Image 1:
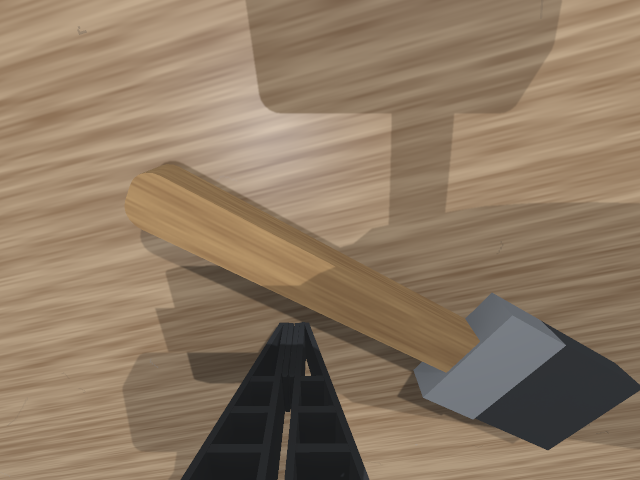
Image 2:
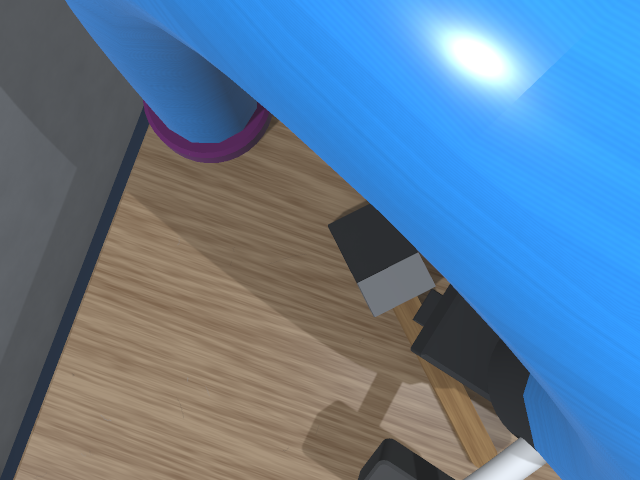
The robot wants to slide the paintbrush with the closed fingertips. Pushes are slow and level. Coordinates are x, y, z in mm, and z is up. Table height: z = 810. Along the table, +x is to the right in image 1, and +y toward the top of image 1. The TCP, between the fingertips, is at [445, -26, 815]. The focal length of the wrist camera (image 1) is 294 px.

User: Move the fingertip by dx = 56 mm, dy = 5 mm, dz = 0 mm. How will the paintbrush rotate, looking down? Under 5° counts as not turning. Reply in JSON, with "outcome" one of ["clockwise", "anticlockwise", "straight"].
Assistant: {"outcome": "clockwise"}

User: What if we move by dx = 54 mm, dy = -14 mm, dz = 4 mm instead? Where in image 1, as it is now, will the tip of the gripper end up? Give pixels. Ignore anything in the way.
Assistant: [434, 373]
